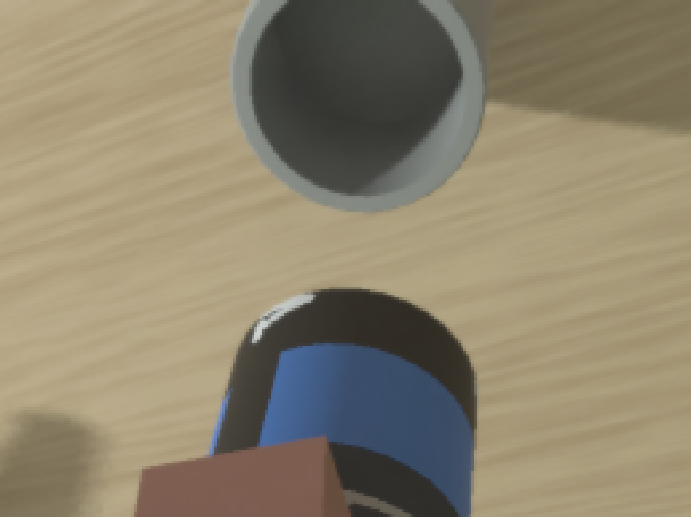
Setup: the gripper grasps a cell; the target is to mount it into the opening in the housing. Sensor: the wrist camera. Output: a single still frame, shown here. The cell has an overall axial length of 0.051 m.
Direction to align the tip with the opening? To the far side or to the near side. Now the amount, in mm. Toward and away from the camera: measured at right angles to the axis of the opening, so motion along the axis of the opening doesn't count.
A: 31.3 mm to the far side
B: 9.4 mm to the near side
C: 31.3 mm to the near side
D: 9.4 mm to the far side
B
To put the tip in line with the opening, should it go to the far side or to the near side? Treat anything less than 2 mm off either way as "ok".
Near side
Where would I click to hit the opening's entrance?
(356, 95)
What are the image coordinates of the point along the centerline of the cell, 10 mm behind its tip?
(343, 456)
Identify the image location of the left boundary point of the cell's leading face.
(233, 366)
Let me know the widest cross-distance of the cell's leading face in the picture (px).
246 px
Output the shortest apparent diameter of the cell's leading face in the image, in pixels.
195 px
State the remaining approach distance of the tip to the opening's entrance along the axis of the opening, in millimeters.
43.6 mm
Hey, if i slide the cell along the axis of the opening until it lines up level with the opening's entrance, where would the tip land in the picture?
(392, 177)
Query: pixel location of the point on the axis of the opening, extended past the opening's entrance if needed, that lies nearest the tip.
(307, 305)
